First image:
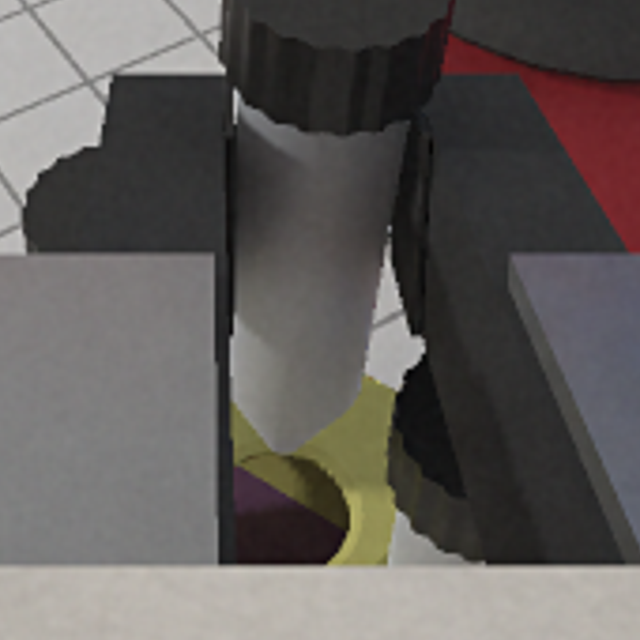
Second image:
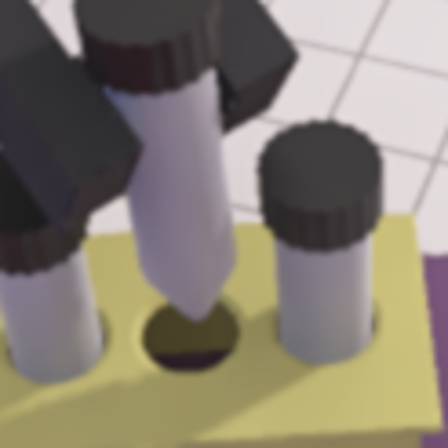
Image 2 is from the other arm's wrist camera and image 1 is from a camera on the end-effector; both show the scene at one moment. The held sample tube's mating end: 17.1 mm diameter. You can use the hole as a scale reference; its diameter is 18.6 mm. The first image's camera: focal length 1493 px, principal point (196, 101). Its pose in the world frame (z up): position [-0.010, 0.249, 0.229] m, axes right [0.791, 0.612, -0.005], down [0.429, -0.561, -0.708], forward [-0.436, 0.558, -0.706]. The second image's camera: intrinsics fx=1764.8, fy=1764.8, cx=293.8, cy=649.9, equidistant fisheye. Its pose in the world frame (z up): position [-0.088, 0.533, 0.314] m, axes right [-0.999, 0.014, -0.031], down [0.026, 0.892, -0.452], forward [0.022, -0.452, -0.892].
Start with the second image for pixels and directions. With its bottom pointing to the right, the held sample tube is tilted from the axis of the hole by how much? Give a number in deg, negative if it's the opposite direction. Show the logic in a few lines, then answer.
Bottom at (197, 310)
50 mm back along its center line: (165, 122)
If it were straight, that would be at (173, 116)
The difference has a component of 8.3 px to the left
At about 6.39 px/mm, that's 8.3 / 6.39 = 1.3 mm
Its back end leans asin(1.3 / 50) = 1° that way, so its bottom points to the right
Final answer: 1

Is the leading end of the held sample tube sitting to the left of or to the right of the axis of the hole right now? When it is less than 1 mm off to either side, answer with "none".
right

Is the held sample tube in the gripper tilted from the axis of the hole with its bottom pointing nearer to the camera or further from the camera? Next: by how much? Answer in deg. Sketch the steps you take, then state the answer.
If it were straight, the held sample tube would be seen about 38° from end-on
It's seen about 37° from end-on
Its back end leans 38 - 37 = 1° nearer to the camera, so its bottom points further from the camera
Final answer: further, 1°

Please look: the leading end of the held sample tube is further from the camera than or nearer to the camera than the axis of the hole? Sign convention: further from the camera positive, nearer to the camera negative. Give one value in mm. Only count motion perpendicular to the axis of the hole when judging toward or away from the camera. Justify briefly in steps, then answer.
The second image: bottom at (197, 310), hole at (189, 330)
The first image: bottom at (283, 439), hole at (279, 509)
Let g be the gap along the axis, d the offset away from the second image's camera, and s the offset to the right in the second image
s ≈ 1.8 mm
In the second image it looks 3.5 mm out along the axis: 0.61 g + 0.79 d = 3.5
In the first image it looks 8.6 mm out along the axis: 0.5 g - 0.78 d + 0.37 s = 8.6
Solving: g = 10.3 mm, d = -3.5 mm
Final answer: -3.5
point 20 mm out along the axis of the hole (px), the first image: (285, 424)
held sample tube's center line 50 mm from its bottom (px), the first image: (315, 175)
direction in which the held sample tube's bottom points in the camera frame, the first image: [-0.03, 0.71, 0.70]
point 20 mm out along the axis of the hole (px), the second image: (180, 262)
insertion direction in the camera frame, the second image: [0.03, 0.45, 0.89]
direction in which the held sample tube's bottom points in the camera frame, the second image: [0.05, 0.43, 0.90]
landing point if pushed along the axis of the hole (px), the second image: (201, 344)
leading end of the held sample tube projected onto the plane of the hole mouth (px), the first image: (280, 482)
